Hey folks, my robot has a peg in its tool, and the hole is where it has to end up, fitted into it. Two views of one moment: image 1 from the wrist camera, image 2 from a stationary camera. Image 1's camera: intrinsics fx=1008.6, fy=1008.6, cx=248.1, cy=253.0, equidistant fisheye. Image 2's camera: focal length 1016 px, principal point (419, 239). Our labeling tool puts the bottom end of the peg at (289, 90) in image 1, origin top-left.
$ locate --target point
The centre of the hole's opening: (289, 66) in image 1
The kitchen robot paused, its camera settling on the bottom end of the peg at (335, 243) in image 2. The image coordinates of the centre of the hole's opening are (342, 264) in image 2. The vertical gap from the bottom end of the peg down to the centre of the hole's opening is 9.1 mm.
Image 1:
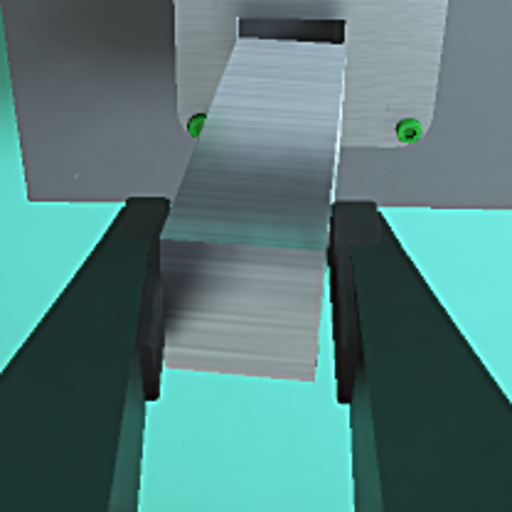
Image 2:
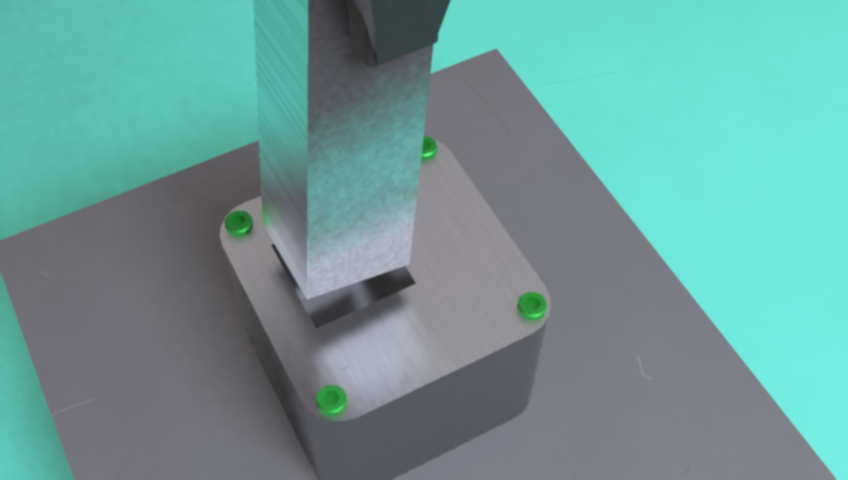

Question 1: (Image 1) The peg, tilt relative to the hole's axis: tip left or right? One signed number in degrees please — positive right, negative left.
6
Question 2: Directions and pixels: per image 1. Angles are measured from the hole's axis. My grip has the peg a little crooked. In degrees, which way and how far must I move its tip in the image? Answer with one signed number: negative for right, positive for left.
6°
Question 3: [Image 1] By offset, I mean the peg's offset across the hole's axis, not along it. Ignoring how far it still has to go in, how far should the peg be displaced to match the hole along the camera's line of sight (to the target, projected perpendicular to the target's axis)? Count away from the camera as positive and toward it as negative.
-1.3 mm
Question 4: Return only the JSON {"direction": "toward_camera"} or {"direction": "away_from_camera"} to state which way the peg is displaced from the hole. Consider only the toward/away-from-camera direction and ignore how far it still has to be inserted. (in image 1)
{"direction": "away_from_camera"}
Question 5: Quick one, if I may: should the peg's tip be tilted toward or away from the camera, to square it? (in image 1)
Toward
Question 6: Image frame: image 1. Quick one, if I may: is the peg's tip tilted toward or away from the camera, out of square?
Away
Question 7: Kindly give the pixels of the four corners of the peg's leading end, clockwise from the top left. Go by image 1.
(237, 37), (346, 44), (339, 142), (236, 135)
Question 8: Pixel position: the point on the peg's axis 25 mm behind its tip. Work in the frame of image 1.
(279, 138)
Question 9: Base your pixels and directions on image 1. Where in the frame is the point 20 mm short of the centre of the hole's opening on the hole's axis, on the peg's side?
(291, 112)
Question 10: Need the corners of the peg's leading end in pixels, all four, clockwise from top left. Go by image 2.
(262, 223), (360, 193), (409, 264), (307, 299)
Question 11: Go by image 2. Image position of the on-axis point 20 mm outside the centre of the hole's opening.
(337, 211)
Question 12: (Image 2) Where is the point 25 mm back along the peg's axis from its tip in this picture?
(337, 157)
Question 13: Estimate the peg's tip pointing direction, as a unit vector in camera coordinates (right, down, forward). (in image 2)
[-0.08, 0.69, 0.72]
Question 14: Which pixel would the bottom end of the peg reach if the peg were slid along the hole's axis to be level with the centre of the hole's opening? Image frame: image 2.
(337, 266)
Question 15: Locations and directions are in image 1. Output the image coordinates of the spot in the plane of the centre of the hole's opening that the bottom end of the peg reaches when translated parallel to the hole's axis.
(289, 70)
